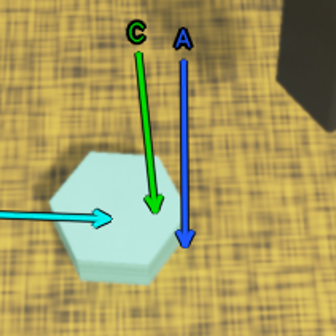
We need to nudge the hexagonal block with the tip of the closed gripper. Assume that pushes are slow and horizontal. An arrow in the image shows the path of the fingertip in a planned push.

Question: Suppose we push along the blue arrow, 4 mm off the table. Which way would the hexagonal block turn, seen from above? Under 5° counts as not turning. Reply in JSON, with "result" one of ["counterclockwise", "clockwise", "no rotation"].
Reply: {"result": "clockwise"}
